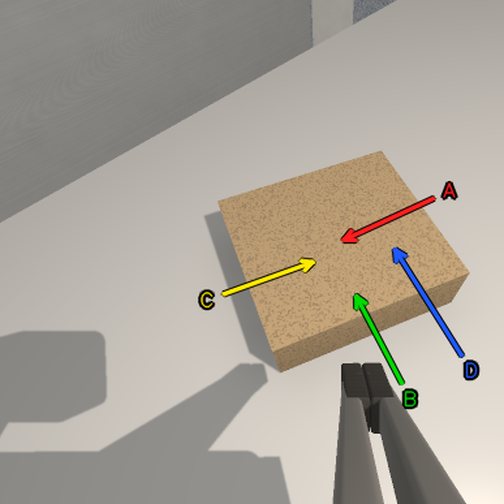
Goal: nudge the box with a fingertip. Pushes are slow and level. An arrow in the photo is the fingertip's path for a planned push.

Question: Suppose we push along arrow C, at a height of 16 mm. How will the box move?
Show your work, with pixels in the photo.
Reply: The push goes from (224, 294) to (312, 262).
In the photo, it goes mostly right.
The center of mass is at (335, 252).
The push's line passes through the center of mass.
Pushing right, through the center of mass, slides it with almost no turn.
Answer: It slides along with almost no turn.
